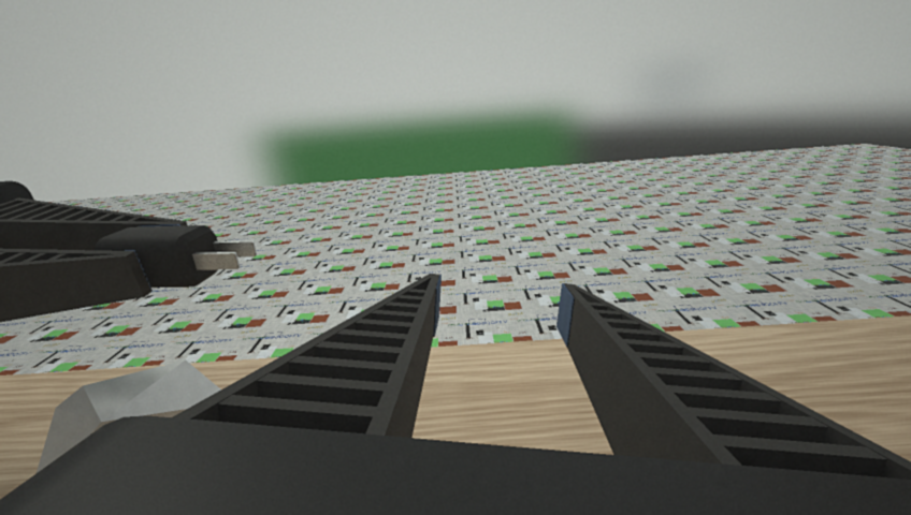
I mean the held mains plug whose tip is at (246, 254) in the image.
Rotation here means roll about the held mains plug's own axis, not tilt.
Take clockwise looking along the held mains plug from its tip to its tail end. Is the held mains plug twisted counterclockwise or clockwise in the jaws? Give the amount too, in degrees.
5 degrees clockwise

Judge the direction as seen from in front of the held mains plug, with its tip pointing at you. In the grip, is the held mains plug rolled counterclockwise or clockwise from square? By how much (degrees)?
5 degrees clockwise

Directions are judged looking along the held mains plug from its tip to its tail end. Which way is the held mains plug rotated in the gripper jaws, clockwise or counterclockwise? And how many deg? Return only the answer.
5 degrees clockwise

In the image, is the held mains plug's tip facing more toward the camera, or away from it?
toward
